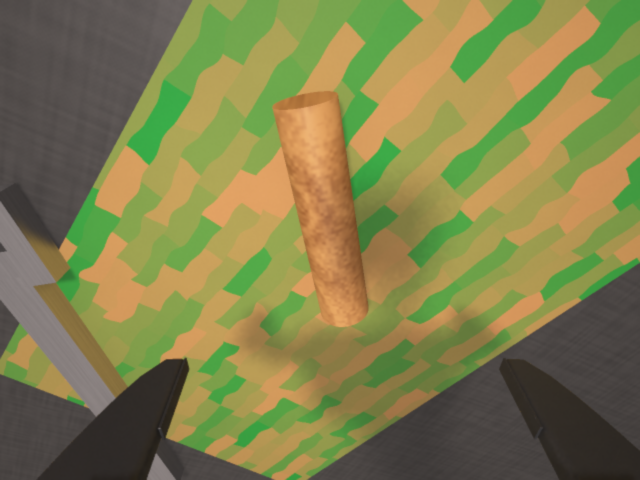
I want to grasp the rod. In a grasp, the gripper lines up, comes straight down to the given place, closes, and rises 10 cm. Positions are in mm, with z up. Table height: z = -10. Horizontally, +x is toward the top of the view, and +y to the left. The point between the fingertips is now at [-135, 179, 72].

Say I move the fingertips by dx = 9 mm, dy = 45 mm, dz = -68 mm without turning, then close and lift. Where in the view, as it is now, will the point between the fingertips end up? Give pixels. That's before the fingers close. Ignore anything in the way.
[236, 228]

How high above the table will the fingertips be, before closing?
13 mm

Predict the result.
A finger hits the rod on the way in.
